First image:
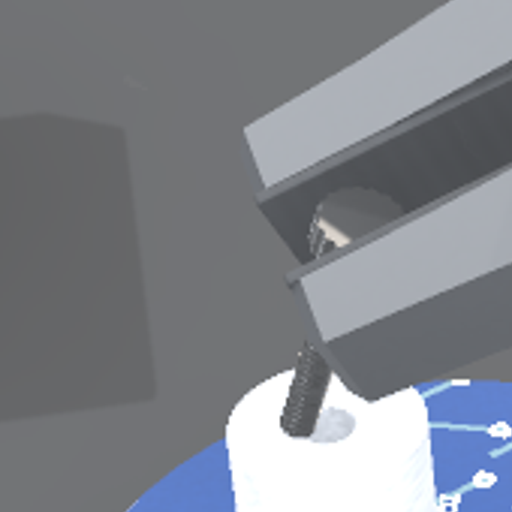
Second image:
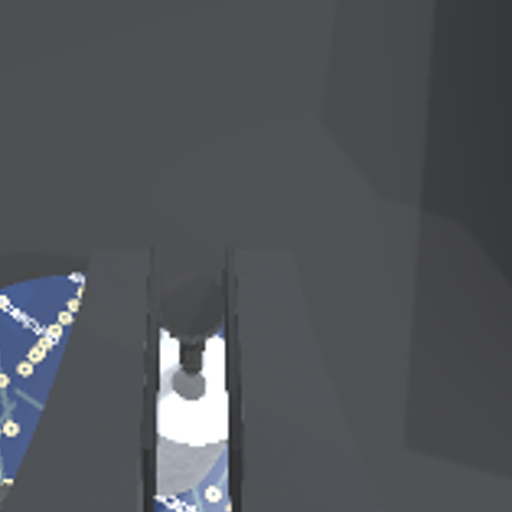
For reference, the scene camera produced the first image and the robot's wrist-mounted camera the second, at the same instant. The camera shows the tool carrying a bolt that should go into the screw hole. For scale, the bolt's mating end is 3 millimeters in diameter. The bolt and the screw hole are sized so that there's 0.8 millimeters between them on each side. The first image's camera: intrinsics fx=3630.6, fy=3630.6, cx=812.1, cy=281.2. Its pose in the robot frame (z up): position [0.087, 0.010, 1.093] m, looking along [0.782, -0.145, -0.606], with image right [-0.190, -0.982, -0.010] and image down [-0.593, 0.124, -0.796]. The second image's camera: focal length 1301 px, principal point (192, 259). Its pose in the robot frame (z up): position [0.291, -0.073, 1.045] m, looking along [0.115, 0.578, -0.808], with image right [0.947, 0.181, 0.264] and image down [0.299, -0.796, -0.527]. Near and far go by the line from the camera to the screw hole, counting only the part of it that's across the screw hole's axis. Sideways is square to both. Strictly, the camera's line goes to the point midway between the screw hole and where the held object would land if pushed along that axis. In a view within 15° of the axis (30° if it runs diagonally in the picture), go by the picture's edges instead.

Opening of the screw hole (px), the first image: (327, 425)
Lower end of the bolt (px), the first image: (297, 425)
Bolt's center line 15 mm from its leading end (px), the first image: (337, 302)
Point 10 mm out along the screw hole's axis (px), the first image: (315, 326)
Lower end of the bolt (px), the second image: (192, 364)
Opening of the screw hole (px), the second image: (189, 383)
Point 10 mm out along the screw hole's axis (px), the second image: (212, 344)
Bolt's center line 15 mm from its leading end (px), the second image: (192, 329)
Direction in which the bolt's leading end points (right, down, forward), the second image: [0.00, 0.33, 0.94]
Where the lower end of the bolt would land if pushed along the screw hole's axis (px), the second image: (190, 366)
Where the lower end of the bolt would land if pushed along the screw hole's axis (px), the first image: (297, 431)
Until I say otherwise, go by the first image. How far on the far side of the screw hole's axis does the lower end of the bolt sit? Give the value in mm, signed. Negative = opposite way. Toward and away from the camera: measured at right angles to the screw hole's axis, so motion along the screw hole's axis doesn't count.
-0.3
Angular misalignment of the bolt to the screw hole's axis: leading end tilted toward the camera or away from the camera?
Away
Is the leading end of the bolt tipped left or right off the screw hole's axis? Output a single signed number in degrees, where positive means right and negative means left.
-16.3
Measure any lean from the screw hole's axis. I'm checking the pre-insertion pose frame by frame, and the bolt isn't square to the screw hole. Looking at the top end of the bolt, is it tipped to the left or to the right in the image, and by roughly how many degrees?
To the right, about 16.3°
